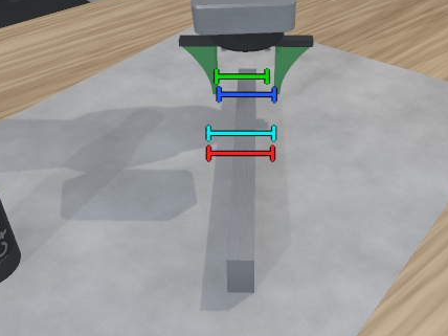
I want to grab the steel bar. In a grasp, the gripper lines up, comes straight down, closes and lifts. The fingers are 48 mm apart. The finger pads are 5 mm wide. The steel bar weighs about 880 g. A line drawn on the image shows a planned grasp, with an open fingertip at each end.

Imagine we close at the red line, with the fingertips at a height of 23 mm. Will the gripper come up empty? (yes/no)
no
